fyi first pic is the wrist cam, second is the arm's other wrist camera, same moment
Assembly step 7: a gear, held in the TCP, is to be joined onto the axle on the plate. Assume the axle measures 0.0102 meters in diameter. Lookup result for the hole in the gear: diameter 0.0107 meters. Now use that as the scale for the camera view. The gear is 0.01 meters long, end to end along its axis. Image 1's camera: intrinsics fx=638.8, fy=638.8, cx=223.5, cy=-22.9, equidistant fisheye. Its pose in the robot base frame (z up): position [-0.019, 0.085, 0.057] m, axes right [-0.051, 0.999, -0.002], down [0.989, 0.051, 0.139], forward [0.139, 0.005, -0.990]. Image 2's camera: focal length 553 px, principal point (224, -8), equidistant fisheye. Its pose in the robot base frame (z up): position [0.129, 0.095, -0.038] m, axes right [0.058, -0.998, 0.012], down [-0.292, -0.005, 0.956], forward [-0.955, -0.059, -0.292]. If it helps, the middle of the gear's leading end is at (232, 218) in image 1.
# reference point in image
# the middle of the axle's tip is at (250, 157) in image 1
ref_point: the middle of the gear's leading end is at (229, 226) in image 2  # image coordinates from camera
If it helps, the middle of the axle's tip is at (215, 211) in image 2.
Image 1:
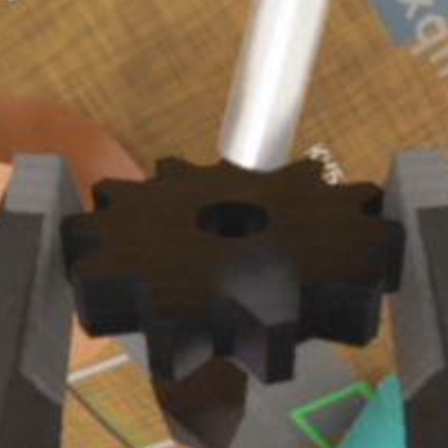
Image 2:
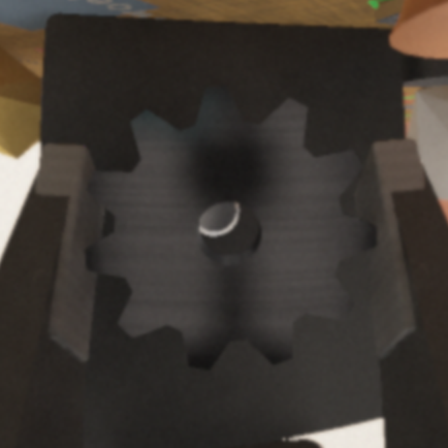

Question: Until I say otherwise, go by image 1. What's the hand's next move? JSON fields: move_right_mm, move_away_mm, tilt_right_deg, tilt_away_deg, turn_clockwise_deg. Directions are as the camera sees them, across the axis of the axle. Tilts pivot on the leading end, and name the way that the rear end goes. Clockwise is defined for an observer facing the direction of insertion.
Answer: {"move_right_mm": 0.2, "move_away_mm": 2.1, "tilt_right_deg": -14, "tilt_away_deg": -2, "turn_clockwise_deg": 0}
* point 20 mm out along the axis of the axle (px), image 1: (219, 270)
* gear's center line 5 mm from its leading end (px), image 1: (232, 247)
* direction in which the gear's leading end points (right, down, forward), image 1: [-0.02, -0.99, -0.15]
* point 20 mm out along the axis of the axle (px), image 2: (241, 222)
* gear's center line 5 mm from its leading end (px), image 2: (229, 230)
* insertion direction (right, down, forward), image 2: [-0.23, 0.29, 0.93]
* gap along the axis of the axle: 9.3 mm
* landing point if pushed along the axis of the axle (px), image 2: (217, 221)
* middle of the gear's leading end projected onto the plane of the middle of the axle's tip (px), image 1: (247, 162)
